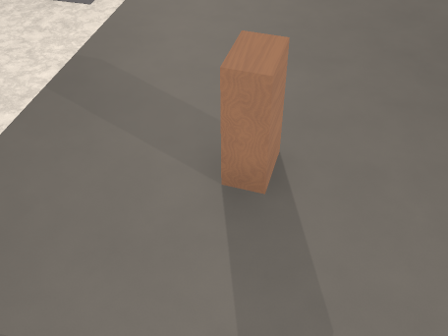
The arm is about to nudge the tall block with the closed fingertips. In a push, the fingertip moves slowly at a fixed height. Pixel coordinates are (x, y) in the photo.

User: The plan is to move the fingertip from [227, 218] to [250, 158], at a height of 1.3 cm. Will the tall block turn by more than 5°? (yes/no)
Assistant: no
